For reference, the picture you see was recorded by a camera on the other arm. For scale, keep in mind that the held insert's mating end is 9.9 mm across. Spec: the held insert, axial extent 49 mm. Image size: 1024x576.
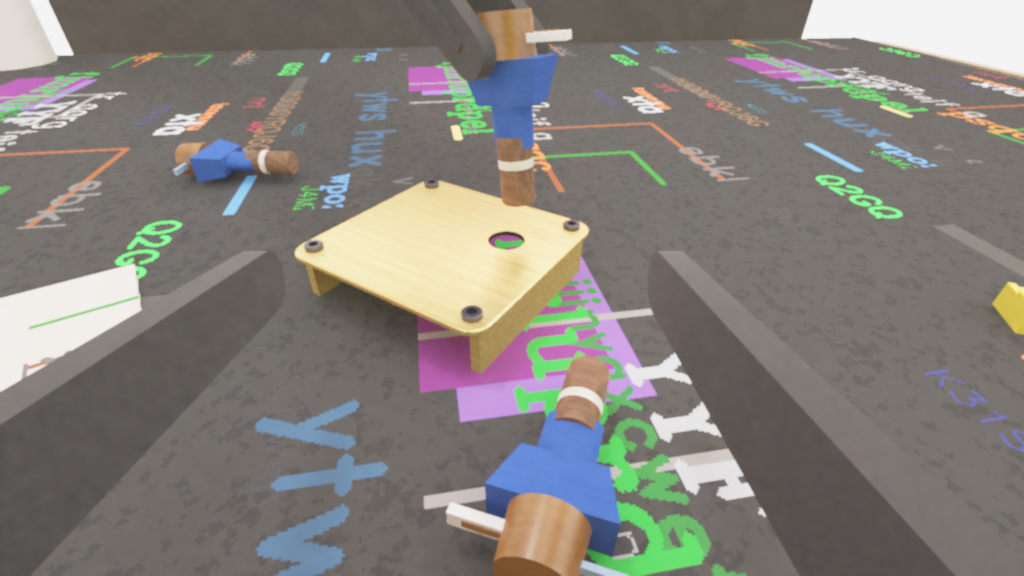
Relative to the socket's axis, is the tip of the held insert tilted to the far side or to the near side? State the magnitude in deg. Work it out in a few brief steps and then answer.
If it were straight, the held insert would be seen about 64° from end-on
It's seen about 71° from end-on
Its rear end leans 71 - 64 = 7° to the far side, so its tip points to the near side
Answer: 7° to the near side

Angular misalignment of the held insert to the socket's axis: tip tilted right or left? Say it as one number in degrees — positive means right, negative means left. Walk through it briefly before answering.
Tip at (518, 201)
30 mm back along its center line: (510, 93)
If it were straight, that would be at (520, 96)
The difference has a component of 10.4 px left
At about 3.8 px/mm, that's 10.4 / 3.8 = 2.7 mm
Its rear end leans asin(2.7 / 30) = 5° that way, so its tip points right
Answer: 5

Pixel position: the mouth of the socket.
(506, 240)

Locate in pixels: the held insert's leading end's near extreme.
(518, 206)

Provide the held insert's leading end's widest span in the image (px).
32

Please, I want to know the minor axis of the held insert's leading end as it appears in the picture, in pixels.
10

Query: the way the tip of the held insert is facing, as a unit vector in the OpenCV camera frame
[0.08, 0.87, 0.48]

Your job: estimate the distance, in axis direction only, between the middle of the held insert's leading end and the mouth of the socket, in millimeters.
11.2

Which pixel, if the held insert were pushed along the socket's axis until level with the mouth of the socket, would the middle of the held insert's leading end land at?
(518, 234)
